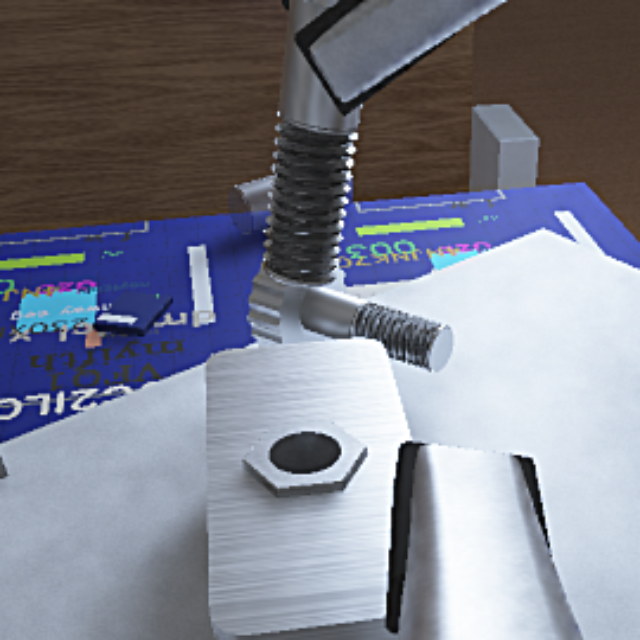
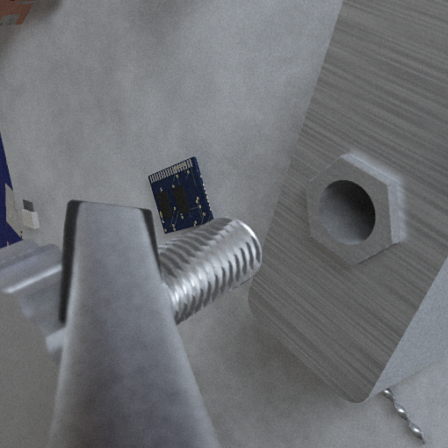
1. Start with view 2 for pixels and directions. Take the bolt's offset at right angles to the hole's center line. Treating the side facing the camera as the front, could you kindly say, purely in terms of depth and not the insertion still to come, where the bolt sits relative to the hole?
In front of it
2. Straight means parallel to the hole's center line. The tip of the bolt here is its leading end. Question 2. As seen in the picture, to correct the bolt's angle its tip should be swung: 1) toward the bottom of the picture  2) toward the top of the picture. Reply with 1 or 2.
1
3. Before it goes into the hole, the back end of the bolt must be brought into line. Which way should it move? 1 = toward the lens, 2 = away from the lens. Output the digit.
2
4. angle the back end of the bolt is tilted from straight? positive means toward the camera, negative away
+11°
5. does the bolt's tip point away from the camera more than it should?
yes
